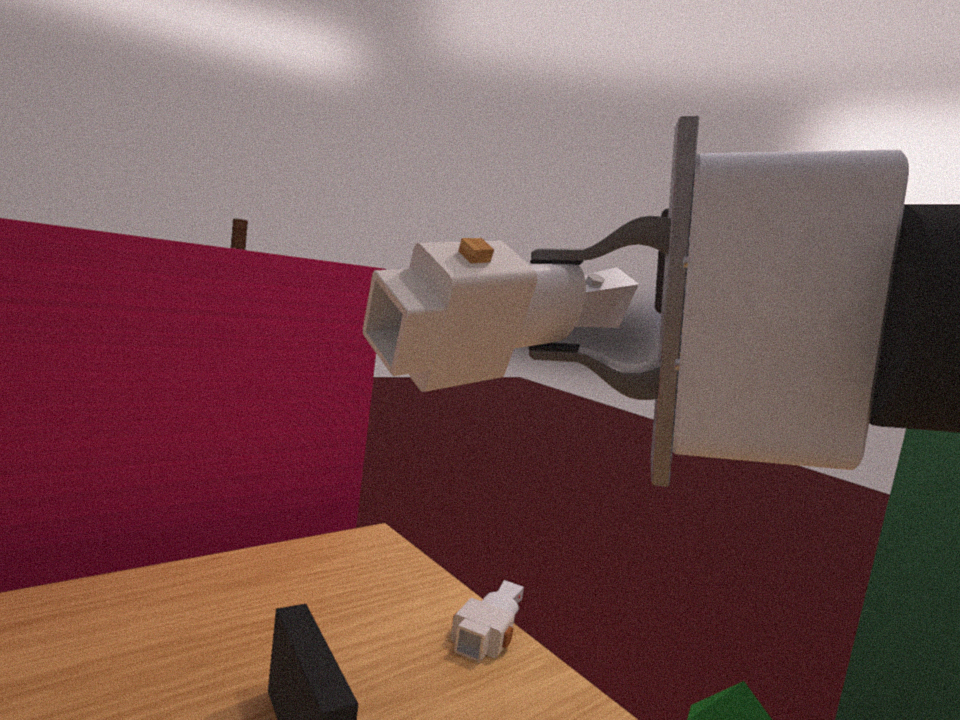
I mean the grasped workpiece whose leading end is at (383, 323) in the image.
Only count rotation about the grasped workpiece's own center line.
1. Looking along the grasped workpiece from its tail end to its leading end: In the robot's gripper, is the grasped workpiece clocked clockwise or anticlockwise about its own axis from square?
anticlockwise
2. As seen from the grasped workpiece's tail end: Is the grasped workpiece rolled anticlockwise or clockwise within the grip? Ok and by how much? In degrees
anticlockwise, 25.8 deg
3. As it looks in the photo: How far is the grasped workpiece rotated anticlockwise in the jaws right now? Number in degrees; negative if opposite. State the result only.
-25.8
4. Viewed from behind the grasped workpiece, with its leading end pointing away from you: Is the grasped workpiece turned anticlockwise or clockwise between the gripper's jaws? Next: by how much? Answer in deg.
anticlockwise, 25.8 deg
